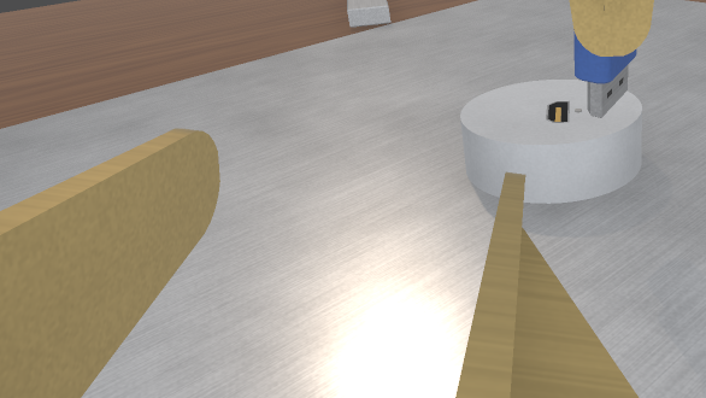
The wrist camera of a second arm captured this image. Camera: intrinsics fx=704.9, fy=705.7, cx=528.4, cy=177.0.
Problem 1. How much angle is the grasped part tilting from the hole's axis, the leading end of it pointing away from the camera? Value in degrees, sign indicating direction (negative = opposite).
8.4
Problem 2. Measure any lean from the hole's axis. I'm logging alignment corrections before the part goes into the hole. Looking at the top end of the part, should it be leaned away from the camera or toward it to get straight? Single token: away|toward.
away
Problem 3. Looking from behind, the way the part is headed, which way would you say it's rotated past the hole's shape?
Clockwise.
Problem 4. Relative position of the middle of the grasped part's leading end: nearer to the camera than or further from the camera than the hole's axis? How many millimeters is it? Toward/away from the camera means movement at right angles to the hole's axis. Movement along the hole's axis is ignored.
24.5 mm nearer
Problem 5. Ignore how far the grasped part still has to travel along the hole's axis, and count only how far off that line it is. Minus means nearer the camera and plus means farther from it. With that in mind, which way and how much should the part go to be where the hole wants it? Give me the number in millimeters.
+24.5 mm
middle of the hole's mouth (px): [557, 111]
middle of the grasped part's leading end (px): [605, 102]
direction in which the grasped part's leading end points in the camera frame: [0.05, 0.82, 0.57]
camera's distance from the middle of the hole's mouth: 18.8 cm
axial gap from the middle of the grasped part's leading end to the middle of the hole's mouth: 11.2 mm
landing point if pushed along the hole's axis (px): [606, 148]
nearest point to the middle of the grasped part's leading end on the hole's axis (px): [556, 71]
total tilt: 8.4°
